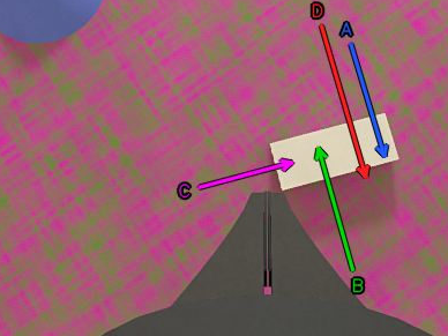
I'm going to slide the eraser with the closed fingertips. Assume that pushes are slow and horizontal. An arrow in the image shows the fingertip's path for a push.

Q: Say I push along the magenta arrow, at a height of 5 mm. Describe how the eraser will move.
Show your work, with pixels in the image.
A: The push goes from [199, 187] to [291, 162].
In the image, it goes mostly right.
The center of mass is at [332, 151].
The push's line passes through the center of mass.
Pushing right, through the center of mass, slides it with almost no turn.
Answer: It slides along with almost no turn.
